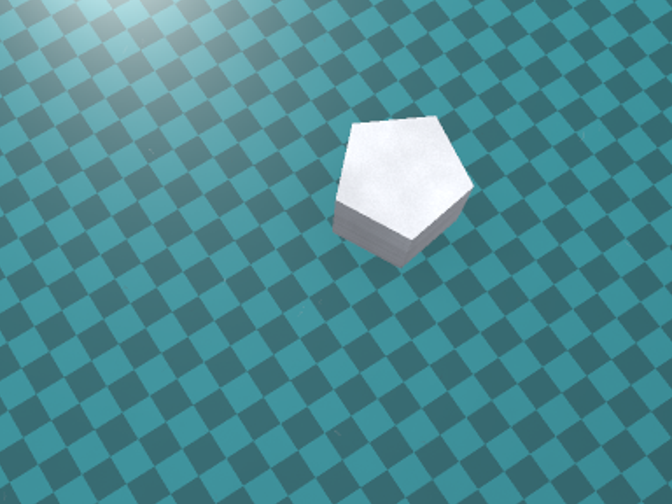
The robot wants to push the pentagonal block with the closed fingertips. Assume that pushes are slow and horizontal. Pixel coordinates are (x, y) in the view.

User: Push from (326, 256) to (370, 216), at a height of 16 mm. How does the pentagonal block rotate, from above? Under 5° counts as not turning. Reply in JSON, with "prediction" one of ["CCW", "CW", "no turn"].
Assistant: {"prediction": "no turn"}
